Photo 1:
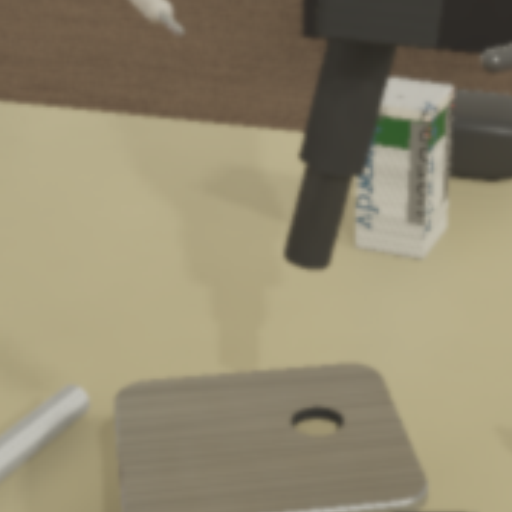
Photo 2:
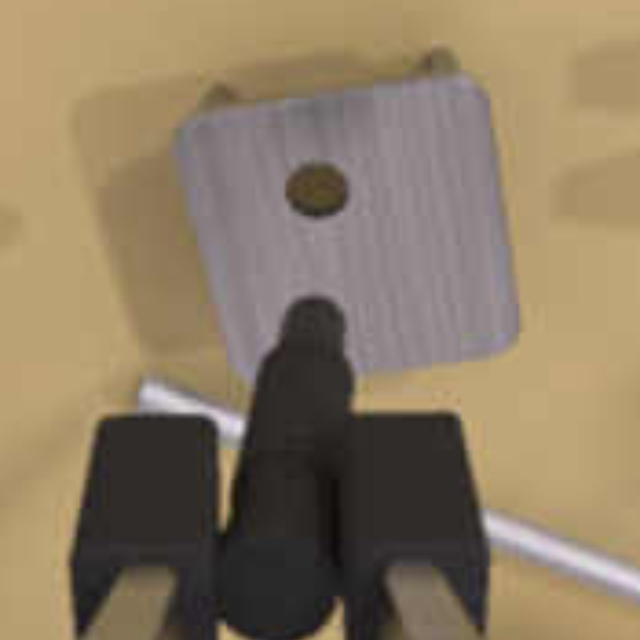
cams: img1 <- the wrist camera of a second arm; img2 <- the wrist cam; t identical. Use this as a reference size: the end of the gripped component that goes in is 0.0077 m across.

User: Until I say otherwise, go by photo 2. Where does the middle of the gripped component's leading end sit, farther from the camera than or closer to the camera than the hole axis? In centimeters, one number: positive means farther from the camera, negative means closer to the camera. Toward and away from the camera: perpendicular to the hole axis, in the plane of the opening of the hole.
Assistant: 0.24
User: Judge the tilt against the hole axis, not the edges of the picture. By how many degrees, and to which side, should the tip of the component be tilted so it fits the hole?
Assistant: 2° to the left
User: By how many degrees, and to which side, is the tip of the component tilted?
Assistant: 2° to the right
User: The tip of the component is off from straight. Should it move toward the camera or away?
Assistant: toward
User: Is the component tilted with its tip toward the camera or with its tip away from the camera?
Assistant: It's tilted 12° with its tip away from the camera.
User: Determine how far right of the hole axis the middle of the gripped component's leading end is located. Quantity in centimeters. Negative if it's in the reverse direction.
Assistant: 0.04
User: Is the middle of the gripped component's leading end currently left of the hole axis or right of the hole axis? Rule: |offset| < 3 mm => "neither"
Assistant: neither
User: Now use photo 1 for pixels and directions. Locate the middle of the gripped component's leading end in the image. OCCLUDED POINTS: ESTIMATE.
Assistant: (306, 260)
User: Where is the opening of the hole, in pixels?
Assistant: (317, 420)
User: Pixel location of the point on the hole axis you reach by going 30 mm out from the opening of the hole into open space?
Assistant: (322, 251)
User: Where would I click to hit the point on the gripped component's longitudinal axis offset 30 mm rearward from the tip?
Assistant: (352, 81)
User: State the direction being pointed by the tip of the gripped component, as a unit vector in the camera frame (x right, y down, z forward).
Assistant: [-0.26, 0.94, 0.21]
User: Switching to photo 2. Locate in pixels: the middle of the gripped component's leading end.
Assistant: (314, 324)
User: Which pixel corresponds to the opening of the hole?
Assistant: (317, 190)
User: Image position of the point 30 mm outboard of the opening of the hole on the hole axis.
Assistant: (311, 313)
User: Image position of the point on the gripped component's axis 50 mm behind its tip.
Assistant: (280, 546)
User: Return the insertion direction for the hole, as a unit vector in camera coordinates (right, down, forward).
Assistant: [0.02, -0.49, 0.87]
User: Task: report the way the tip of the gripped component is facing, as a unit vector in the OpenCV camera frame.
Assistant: [0.06, -0.29, 0.96]
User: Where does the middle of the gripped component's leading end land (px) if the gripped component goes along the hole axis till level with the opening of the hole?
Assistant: (319, 206)
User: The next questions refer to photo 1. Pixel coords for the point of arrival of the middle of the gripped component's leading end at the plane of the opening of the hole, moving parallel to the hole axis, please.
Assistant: (302, 421)
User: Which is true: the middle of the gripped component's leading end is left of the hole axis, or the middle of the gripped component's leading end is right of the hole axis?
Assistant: Left
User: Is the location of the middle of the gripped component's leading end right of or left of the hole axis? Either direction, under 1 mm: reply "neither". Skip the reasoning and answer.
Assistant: Left
